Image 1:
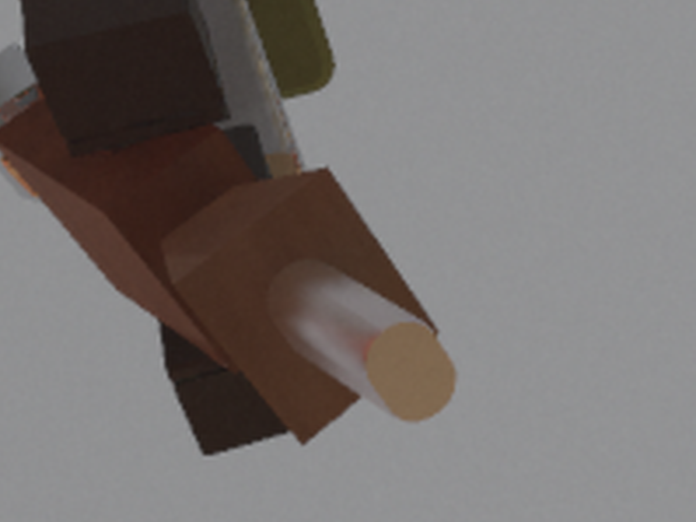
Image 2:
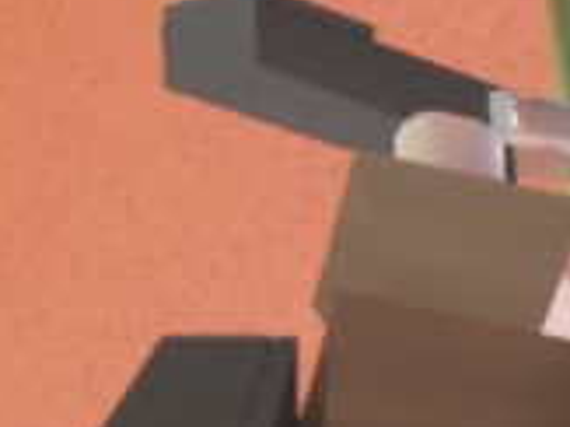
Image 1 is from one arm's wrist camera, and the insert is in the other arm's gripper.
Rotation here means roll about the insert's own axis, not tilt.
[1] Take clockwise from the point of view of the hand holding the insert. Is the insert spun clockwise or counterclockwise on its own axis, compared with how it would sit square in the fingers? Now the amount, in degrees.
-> Clockwise, 14°
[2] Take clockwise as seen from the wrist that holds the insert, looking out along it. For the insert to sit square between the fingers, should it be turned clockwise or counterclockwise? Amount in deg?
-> Counterclockwise, 14°
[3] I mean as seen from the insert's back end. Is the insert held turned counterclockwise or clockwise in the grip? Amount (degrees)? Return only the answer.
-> Clockwise, 14°
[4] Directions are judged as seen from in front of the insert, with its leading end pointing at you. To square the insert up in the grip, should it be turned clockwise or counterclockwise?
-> Clockwise
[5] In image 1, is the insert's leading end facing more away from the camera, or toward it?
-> Toward
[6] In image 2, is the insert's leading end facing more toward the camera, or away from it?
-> Away
